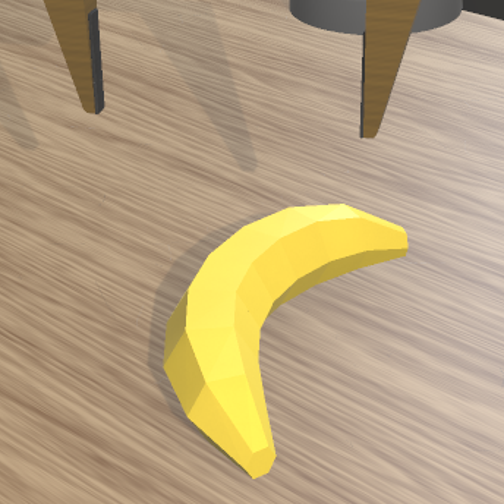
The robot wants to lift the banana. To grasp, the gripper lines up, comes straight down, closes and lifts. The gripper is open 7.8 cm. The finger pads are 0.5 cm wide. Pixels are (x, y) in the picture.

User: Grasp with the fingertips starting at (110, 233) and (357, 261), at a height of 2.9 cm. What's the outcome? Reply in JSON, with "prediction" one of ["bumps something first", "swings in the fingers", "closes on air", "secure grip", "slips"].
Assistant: {"prediction": "closes on air"}
